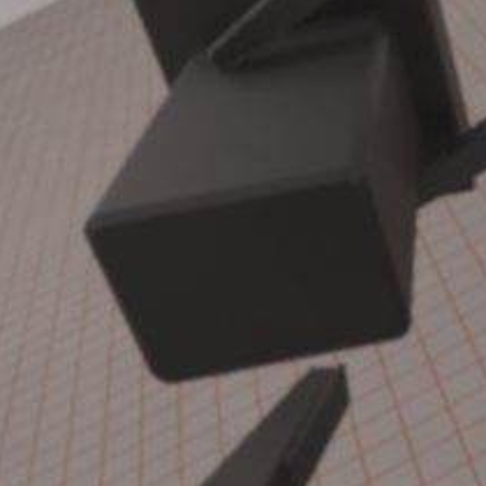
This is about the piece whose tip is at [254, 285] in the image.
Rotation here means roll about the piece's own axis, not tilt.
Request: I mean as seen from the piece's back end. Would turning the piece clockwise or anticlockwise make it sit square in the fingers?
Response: Clockwise
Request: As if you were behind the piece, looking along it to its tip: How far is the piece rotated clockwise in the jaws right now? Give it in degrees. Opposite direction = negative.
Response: -20
